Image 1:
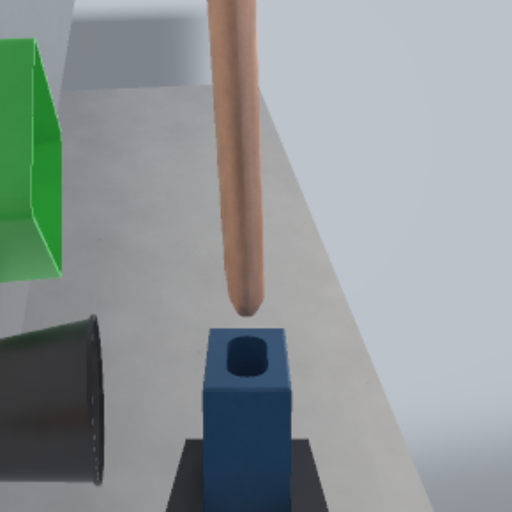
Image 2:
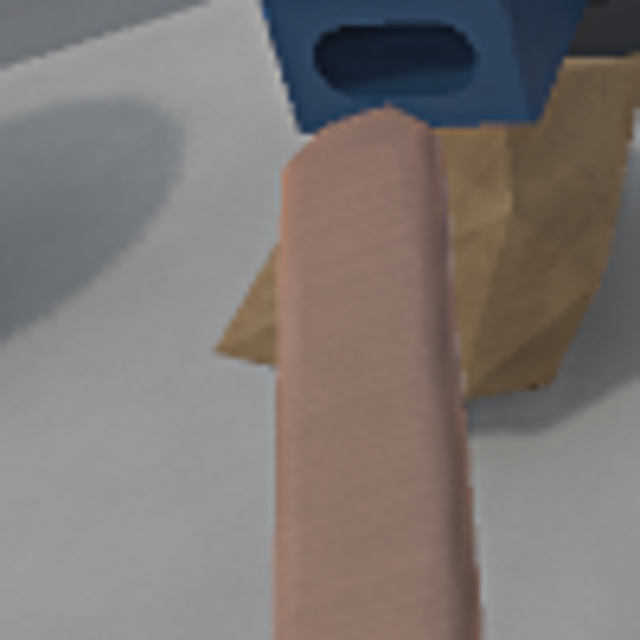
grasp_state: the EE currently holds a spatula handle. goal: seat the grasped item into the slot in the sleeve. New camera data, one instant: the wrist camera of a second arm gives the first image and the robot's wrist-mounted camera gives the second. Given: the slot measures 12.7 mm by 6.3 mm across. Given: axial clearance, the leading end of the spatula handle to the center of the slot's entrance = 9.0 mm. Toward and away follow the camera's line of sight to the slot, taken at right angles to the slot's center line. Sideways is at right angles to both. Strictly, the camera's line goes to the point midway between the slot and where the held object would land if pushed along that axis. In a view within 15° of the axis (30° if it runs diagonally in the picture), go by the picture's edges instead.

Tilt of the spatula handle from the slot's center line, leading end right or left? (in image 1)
Right
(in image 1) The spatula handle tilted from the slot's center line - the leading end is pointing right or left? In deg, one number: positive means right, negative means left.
2.0
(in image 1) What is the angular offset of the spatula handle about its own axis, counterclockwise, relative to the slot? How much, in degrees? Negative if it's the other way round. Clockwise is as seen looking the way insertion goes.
7.3
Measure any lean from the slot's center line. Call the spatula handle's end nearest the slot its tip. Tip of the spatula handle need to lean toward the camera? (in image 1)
Yes
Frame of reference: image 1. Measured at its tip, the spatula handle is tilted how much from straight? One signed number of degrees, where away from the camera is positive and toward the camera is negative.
+17.8°
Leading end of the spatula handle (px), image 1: (245, 300)
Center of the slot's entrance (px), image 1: (247, 355)
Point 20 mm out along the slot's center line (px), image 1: (247, 231)
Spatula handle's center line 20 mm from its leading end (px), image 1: (239, 190)
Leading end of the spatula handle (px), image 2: (361, 134)
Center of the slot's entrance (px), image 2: (395, 60)
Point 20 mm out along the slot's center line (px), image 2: (311, 225)
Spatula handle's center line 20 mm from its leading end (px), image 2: (366, 312)
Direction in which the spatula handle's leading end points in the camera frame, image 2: [-0.03, -0.45, 0.89]
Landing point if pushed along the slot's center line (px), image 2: (396, 63)
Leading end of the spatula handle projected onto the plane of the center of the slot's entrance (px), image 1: (245, 355)
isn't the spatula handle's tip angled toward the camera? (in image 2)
no
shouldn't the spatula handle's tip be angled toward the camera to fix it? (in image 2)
yes
